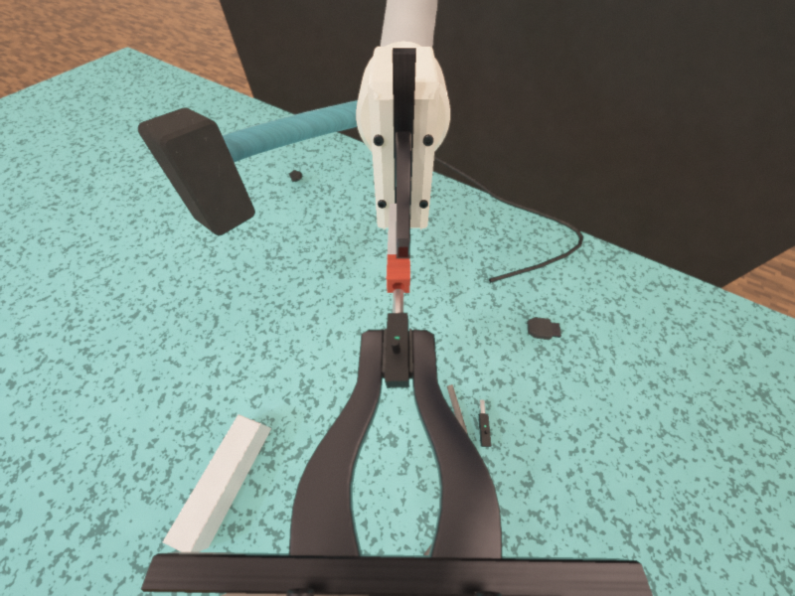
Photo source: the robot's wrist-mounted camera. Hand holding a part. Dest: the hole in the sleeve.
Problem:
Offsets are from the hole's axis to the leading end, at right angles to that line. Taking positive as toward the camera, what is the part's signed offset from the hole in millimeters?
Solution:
-3.1 mm
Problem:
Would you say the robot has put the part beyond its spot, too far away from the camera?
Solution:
Yes
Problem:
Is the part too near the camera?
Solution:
No
